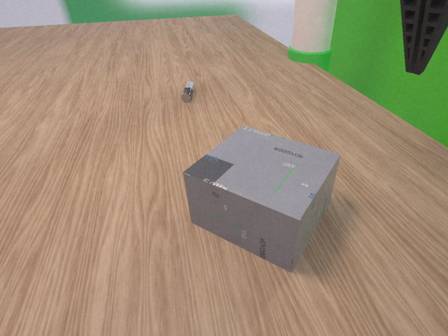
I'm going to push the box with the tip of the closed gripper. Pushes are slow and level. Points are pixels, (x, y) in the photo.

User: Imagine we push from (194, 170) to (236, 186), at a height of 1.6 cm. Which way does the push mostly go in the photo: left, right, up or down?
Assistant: right

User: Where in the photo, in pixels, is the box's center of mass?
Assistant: (263, 189)

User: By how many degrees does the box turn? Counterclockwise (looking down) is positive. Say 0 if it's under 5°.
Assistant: 0
